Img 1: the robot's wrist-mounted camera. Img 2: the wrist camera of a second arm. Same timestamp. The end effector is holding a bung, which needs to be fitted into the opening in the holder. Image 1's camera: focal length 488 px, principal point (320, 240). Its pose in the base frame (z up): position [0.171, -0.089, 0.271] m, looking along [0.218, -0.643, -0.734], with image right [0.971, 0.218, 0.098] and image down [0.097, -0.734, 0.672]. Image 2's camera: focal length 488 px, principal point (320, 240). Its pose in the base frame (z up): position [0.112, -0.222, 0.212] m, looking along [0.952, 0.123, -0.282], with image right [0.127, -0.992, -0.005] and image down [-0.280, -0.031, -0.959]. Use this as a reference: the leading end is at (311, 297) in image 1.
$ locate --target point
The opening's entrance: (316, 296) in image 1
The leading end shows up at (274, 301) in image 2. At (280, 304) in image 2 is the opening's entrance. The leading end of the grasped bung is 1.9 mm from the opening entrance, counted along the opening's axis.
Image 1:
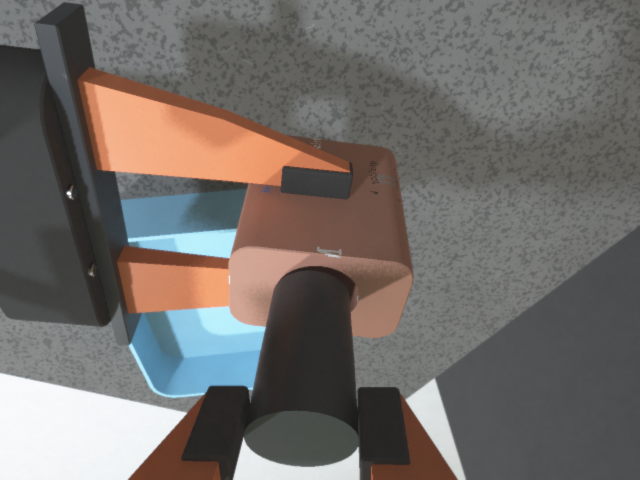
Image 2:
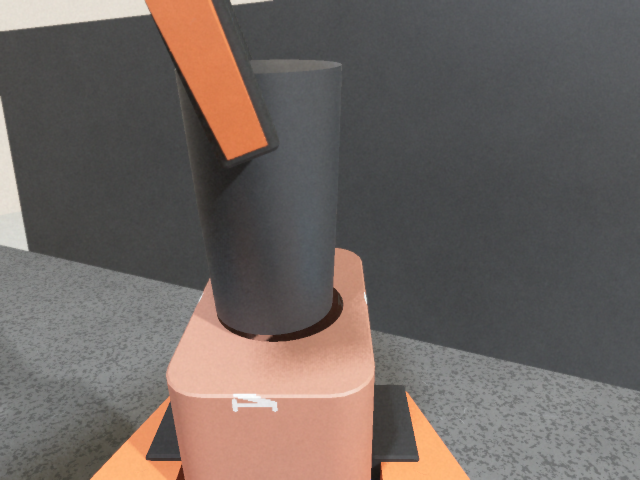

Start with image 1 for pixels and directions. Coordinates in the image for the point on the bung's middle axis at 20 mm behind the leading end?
(307, 351)
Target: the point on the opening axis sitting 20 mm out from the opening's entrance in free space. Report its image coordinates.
(313, 348)
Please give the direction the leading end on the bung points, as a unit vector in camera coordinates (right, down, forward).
[0.04, -0.66, 0.75]
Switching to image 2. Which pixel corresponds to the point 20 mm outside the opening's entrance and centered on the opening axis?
(275, 215)
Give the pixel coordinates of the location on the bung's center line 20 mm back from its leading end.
(268, 210)
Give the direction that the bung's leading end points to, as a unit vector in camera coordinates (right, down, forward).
[0.02, 0.91, 0.41]
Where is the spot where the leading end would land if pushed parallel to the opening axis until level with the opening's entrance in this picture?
(275, 308)
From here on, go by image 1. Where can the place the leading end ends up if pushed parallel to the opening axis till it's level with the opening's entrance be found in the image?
(311, 293)
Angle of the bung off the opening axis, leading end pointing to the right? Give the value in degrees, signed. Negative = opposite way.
0.0
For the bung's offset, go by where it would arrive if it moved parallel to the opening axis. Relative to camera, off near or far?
Near
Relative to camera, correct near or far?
Far
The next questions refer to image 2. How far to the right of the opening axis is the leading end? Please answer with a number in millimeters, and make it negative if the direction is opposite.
-1
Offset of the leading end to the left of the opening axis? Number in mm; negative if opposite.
1
